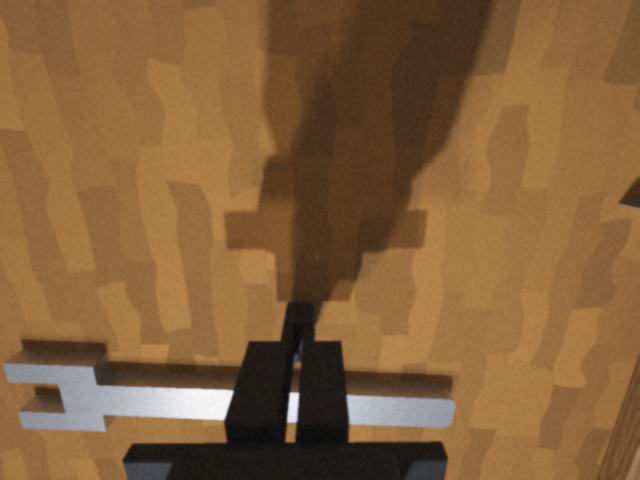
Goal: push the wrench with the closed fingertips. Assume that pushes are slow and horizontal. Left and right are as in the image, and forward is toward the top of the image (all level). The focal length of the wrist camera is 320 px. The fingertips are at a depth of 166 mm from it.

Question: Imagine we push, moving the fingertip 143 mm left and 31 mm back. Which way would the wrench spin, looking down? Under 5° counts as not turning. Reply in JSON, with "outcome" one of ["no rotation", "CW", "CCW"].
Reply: {"outcome": "CCW"}
